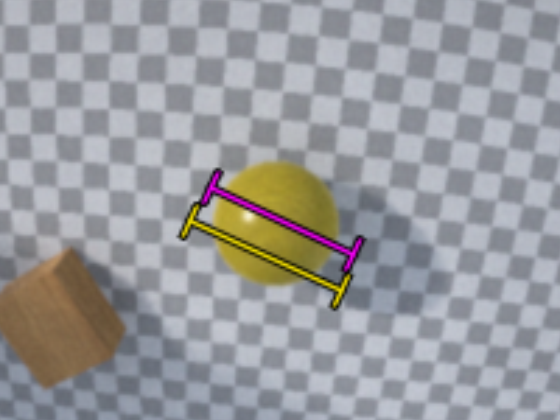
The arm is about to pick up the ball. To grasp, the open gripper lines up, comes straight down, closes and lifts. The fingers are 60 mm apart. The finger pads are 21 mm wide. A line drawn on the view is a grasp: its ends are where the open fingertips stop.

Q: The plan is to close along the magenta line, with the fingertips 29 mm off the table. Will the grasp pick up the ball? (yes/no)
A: yes
